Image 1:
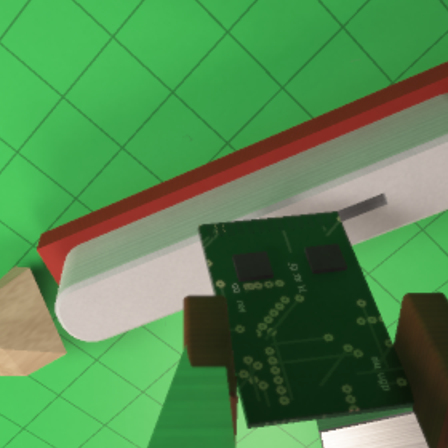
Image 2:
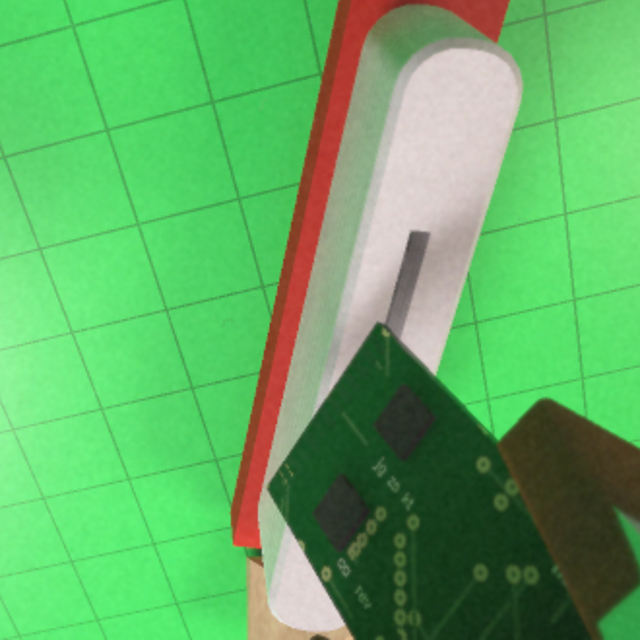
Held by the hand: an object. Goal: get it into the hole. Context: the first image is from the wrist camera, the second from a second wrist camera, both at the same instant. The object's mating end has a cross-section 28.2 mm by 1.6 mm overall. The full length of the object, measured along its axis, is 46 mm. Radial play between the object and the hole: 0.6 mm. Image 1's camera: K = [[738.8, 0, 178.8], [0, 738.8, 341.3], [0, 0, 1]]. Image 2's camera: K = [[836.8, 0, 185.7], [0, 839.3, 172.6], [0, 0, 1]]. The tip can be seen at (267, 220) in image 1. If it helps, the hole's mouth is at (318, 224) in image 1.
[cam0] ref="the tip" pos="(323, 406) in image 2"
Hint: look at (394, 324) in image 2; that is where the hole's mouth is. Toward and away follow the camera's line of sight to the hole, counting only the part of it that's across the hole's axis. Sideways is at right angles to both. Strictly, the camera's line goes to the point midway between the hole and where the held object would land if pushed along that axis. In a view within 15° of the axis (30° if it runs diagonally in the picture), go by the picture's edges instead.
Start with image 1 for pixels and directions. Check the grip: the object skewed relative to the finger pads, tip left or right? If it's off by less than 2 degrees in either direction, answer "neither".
Left

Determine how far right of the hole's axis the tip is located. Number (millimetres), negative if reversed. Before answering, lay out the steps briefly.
Tip at (267, 220), hole at (318, 224)
Gap along the axis ≈ 8.3 mm
Pushed straight in, it lands at (263, 202)
Its miss has a component of 46.1 px left
Scale that way ≈ 4.86 px/mm
Offset = 46.1 / 4.86 = 9.5 mm
So: -9.5

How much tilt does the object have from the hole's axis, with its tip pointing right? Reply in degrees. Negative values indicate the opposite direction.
-2

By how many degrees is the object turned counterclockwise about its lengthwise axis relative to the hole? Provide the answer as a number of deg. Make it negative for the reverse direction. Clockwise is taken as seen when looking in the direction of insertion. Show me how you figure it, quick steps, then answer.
Across its tip, its midline runs from (197, 227) to (336, 213)
Matched to the hole, that would run from (202, 246) to (335, 192)
So it's rolled about 23° clockwise
So: -23

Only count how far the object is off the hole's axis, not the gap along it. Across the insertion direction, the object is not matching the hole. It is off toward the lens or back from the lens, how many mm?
Toward the lens, 9.2 mm.

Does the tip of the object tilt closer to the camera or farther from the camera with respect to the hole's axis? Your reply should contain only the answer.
Closer
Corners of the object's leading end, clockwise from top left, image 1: (198, 224), (336, 210), (335, 216), (197, 230)
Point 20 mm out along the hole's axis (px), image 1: (336, 272)
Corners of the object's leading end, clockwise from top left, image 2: (376, 320), (384, 323), (273, 488), (265, 486)
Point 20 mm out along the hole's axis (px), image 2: (435, 419)
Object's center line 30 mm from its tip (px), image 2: (461, 591)
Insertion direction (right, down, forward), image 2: [-0.01, -0.39, 0.92]
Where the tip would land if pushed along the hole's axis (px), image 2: (314, 369)
